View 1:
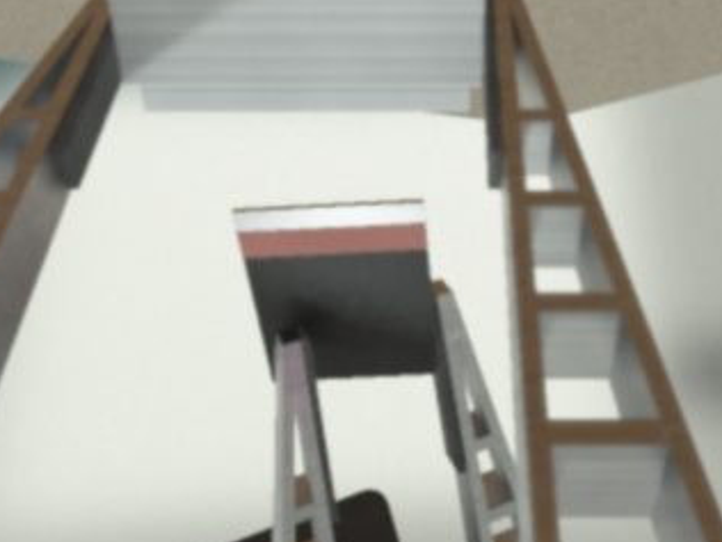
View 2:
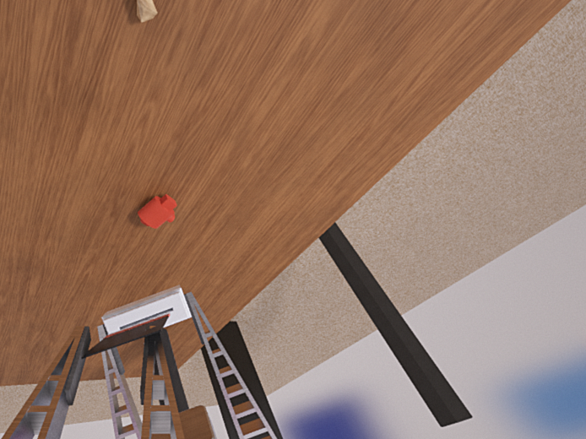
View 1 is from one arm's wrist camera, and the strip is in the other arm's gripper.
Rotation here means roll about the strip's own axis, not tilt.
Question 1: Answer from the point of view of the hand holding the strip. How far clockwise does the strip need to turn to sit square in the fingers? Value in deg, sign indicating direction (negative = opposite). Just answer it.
20
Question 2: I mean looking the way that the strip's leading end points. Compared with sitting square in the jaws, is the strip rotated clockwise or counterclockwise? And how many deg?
counterclockwise, 20°
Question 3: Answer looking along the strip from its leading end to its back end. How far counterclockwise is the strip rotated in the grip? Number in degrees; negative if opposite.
-20
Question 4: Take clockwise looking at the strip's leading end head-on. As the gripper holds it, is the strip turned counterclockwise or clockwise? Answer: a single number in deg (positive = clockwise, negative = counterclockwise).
20
